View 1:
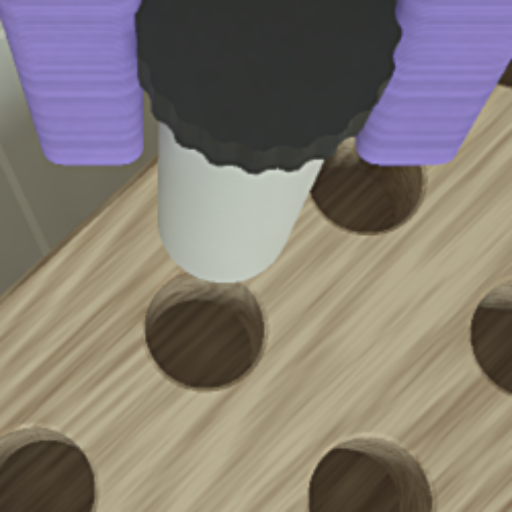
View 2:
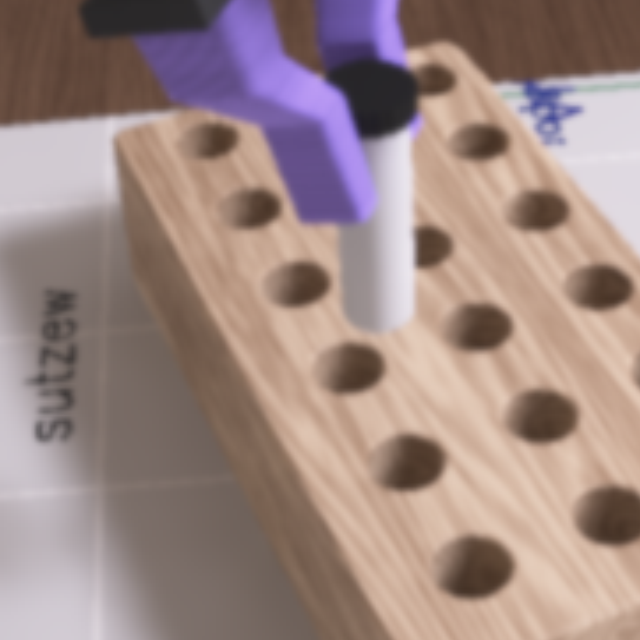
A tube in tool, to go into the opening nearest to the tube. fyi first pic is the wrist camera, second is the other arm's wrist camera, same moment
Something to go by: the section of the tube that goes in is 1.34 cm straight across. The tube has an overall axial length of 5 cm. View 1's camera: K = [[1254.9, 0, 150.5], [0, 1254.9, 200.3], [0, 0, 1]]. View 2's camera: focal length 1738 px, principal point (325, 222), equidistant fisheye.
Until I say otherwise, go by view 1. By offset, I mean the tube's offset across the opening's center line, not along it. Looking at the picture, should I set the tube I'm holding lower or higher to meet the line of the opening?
lower
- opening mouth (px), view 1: (204, 327)
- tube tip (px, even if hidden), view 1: (223, 219)
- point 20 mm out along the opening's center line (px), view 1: (211, 299)
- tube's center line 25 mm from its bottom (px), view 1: (240, 145)
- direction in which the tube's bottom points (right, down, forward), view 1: [0.00, 0.26, 0.97]
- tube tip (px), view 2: (378, 311)
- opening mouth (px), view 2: (405, 460)
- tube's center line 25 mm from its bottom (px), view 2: (373, 205)
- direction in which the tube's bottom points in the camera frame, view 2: [0.05, 0.78, 0.63]
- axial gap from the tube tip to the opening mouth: 38.2 mm
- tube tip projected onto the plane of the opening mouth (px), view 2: (383, 454)
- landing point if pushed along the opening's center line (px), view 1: (206, 291)
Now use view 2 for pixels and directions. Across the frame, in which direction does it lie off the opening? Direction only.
left
